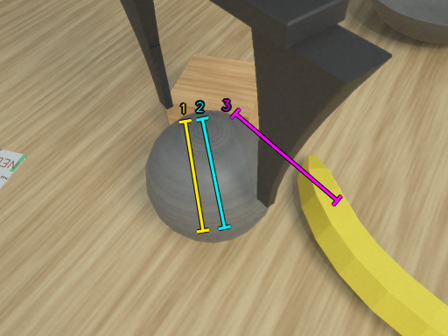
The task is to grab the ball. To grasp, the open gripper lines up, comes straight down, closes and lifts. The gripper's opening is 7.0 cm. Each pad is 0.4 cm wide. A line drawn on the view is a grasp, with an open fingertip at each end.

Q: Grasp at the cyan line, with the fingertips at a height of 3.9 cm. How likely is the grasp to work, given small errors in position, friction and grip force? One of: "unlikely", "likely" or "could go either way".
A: likely
